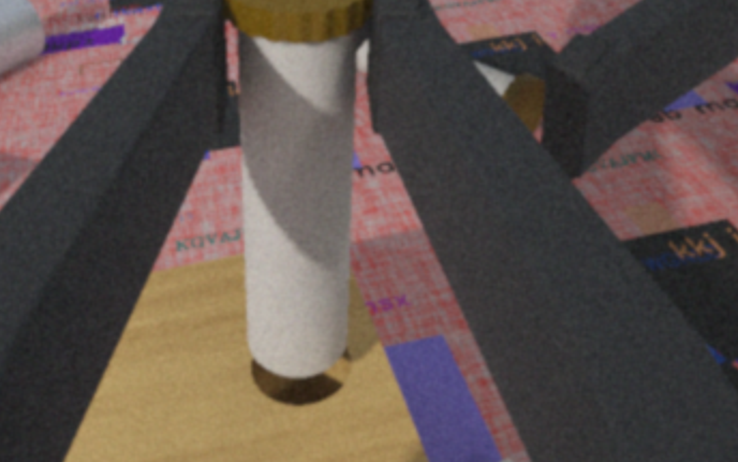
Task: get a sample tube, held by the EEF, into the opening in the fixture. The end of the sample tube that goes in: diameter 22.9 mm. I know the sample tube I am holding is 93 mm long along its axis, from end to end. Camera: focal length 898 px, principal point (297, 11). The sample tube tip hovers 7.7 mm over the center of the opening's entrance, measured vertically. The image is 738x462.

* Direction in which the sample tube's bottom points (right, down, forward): [0.00, 0.88, 0.47]
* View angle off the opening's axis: 43 degrees
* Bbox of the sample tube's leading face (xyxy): [253, 305, 341, 375]
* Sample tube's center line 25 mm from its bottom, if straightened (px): (289, 255)
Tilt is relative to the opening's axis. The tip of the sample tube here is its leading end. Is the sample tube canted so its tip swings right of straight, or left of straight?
Left
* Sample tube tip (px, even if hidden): (297, 339)
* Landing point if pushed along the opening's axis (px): (299, 363)
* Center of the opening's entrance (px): (300, 363)
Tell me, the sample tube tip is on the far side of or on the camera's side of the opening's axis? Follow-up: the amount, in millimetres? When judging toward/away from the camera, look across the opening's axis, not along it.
0.1 mm to the far side
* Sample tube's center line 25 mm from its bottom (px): (297, 258)
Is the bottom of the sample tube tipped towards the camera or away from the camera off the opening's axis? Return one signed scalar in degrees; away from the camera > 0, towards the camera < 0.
+3
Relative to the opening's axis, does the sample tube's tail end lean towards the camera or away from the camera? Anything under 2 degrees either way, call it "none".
Towards
